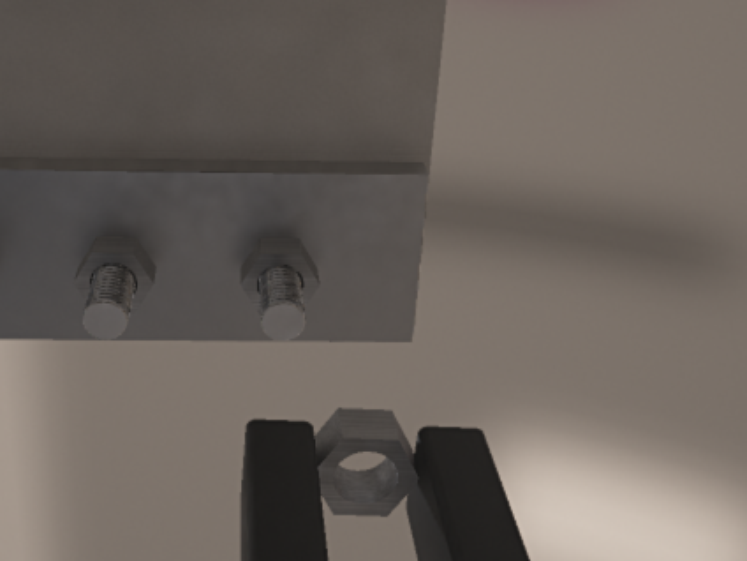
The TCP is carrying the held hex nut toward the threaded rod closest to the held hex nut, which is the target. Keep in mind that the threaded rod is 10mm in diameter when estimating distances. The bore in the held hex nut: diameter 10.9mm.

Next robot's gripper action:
Move the held hex nut 12 mm left. Then slide it straight on.
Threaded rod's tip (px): (283, 322)
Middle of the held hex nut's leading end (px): (359, 445)
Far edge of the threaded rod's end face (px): (285, 341)
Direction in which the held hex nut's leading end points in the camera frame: [-0.03, -0.41, 0.91]
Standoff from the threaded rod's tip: 44 mm
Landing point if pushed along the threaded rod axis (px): (336, 314)
